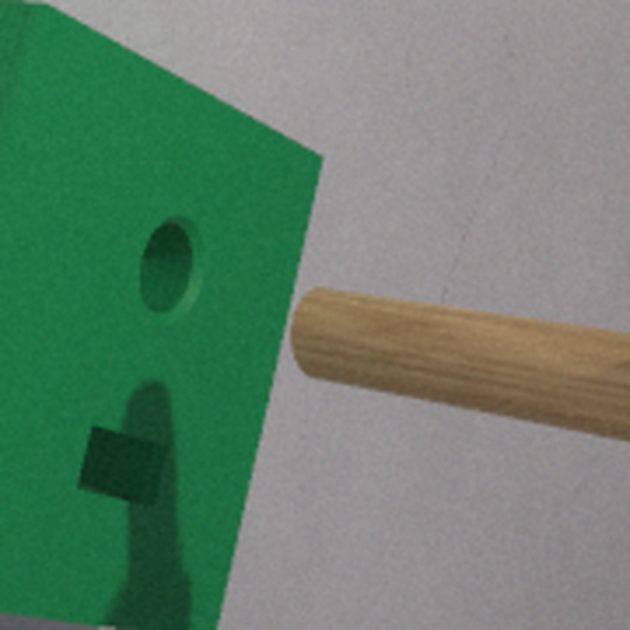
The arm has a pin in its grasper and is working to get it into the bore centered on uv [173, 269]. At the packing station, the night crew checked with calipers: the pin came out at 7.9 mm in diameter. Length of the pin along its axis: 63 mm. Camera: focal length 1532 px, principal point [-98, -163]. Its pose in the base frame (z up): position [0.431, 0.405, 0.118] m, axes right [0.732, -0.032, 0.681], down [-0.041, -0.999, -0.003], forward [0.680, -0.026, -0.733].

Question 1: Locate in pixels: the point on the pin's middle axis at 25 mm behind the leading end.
[586, 379]
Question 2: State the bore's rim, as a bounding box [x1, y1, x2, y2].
[145, 224, 199, 315]
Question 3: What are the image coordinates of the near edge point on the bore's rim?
[146, 262]
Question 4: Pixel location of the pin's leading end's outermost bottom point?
[313, 378]
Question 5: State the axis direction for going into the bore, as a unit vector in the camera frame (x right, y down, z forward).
[-0.68, 0.00, 0.73]
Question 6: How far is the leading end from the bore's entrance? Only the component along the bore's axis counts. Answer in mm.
21.5 mm
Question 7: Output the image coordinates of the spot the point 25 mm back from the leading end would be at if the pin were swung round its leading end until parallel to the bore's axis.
[600, 407]
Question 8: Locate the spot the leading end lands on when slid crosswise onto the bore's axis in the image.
[360, 316]
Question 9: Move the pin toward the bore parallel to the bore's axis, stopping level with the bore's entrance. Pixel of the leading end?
[130, 282]
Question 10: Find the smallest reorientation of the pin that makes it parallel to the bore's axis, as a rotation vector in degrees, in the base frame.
[6, 4, 0]
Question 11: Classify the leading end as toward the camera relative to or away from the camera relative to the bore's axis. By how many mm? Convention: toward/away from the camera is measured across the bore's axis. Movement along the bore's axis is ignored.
toward, 6.7 mm
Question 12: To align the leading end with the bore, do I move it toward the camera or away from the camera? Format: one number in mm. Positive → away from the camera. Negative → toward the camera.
6.7
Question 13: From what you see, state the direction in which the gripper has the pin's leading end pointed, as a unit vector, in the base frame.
[0.08, -0.11, -0.99]
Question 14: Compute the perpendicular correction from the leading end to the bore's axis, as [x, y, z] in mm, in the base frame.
[7.0, -0.3, 0.0]
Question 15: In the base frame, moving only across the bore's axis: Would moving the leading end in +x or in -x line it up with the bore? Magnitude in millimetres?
+x, 7.0 mm
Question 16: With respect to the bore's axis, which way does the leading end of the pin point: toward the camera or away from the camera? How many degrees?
away, 6.4°
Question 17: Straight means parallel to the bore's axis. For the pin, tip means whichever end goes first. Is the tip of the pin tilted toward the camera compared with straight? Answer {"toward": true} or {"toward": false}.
{"toward": false}
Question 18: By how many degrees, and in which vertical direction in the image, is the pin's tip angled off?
4.2° down
